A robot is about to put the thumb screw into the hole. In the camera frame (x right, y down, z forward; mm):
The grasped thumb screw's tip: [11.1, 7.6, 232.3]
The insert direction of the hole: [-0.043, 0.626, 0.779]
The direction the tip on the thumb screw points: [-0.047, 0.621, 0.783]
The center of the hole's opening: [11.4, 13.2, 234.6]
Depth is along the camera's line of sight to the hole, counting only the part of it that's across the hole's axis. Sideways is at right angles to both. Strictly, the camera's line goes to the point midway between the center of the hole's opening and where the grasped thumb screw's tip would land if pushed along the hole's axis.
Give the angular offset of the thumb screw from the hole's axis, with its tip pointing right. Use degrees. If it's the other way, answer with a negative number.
0

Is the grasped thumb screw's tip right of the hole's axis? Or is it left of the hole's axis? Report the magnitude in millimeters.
Left, 0.9 mm

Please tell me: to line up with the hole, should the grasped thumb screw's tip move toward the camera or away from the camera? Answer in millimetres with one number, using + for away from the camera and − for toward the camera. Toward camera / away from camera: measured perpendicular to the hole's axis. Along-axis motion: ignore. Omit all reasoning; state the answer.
-2.9

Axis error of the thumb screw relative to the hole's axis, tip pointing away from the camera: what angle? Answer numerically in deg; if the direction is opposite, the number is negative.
0
